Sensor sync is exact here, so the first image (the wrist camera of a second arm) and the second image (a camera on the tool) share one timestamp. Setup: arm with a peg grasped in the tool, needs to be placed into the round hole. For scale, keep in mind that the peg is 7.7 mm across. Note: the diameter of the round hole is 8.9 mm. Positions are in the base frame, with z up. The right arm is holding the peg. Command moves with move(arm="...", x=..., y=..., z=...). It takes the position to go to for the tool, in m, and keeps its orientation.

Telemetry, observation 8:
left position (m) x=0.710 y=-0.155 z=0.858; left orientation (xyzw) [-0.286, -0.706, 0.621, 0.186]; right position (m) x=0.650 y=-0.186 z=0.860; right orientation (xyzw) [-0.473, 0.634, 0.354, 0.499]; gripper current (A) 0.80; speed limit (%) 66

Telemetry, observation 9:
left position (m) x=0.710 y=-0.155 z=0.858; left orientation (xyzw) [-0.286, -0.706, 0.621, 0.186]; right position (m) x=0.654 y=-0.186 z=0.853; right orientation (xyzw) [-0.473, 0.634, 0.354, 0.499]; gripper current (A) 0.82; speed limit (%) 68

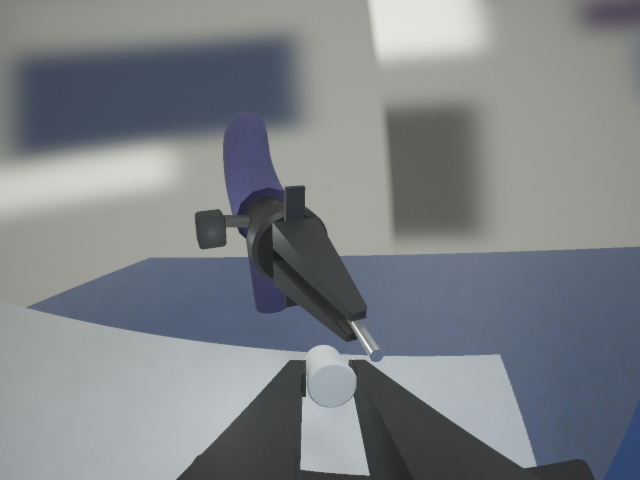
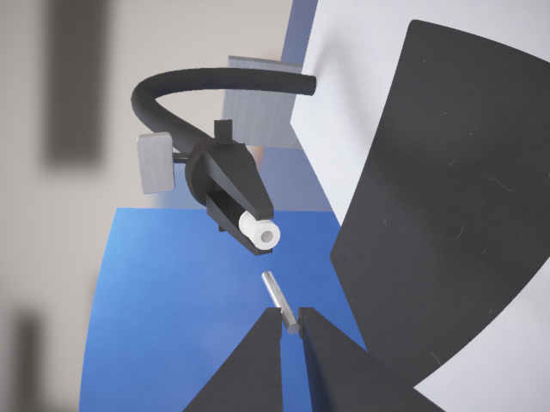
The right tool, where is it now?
x=0.654 y=-0.186 z=0.853
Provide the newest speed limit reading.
68%
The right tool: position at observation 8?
x=0.650 y=-0.186 z=0.860
